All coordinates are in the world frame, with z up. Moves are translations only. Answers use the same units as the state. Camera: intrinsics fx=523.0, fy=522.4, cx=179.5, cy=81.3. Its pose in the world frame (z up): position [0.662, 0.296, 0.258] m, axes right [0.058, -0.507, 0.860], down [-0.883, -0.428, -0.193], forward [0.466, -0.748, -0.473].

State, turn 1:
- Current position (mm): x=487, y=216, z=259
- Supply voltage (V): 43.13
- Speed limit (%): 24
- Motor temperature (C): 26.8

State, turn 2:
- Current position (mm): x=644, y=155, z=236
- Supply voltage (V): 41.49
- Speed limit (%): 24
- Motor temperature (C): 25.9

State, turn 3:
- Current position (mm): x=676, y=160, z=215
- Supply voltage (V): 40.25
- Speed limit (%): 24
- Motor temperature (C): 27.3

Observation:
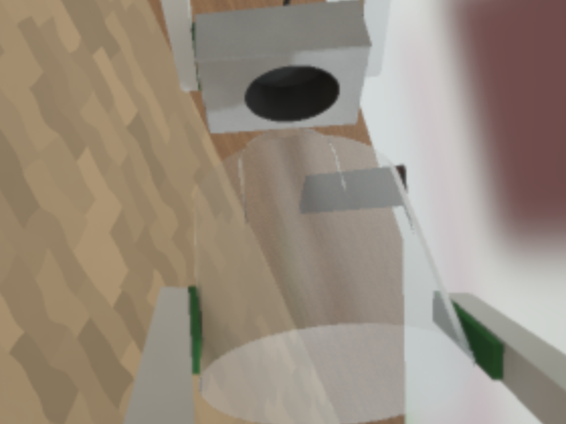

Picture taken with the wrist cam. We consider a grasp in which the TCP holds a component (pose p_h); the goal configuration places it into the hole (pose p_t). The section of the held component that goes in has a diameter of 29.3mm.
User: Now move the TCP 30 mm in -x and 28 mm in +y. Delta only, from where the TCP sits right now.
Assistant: x=-30, y=28, z=0

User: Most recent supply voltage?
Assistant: 40.25 V
